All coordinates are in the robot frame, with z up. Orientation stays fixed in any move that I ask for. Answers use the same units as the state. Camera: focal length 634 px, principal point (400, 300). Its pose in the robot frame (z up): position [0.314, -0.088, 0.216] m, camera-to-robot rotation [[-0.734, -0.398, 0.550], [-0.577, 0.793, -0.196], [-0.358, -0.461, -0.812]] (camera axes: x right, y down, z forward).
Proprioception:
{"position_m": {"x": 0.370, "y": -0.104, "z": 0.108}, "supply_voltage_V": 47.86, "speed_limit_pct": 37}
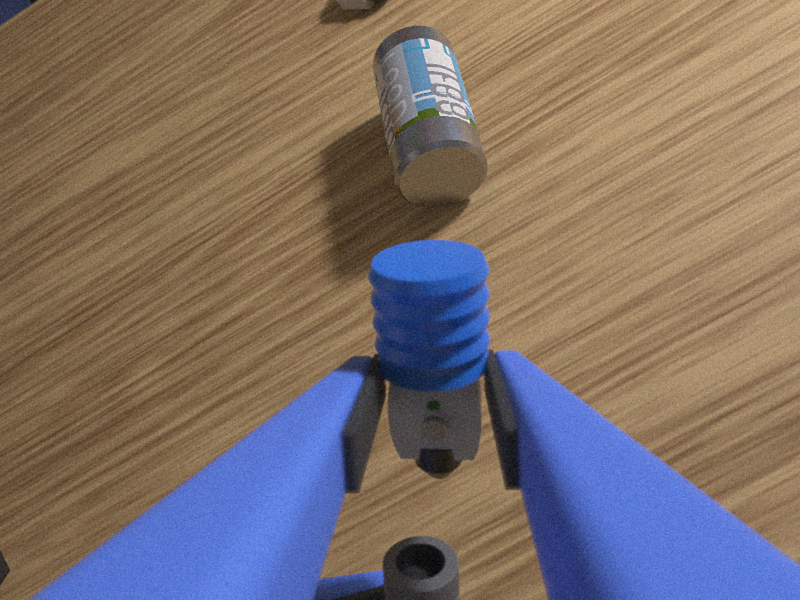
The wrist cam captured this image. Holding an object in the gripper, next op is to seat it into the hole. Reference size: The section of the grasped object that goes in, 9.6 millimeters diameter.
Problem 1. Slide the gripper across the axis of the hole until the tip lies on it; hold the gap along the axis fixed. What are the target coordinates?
{"x": 0.368, "y": -0.098, "z": 0.114}
